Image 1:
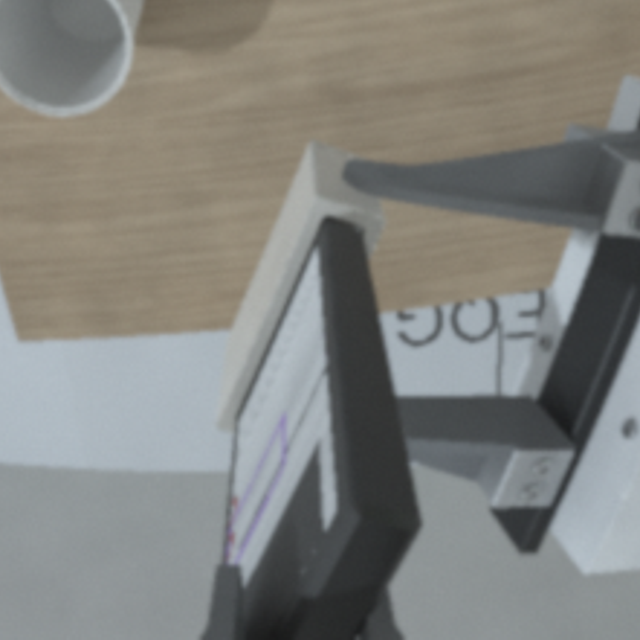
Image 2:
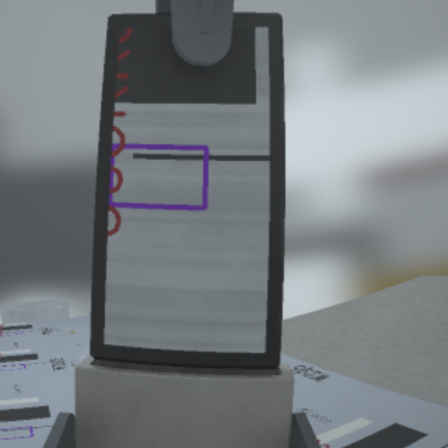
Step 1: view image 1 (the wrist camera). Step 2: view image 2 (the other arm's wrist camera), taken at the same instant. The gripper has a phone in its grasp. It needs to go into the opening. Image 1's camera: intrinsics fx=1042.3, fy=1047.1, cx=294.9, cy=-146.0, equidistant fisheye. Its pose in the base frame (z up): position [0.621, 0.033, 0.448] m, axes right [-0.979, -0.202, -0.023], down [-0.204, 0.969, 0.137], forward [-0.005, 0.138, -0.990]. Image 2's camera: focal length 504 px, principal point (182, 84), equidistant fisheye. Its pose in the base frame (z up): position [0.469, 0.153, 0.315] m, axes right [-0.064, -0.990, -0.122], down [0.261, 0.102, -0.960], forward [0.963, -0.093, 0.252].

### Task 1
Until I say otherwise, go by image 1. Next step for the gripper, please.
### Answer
It's lined up and straight, so guide it straight in.

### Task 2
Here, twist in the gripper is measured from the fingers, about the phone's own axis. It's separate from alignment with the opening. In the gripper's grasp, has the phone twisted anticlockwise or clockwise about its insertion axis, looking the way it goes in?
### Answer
Clockwise

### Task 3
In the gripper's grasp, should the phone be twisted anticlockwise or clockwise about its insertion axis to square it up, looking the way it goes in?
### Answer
Anticlockwise
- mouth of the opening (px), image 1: (298, 330)
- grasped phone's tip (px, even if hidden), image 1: (297, 333)
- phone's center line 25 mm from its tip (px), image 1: (298, 393)
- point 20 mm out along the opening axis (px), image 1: (299, 376)
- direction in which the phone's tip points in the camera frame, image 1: [-0.01, 0.02, 1.00]
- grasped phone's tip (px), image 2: (184, 364)
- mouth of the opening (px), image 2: (185, 368)
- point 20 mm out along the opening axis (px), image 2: (187, 296)
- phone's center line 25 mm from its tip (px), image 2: (187, 272)
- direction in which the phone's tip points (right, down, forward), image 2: [-0.03, 0.96, -0.27]
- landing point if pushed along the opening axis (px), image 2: (184, 368)
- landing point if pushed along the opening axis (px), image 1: (297, 330)
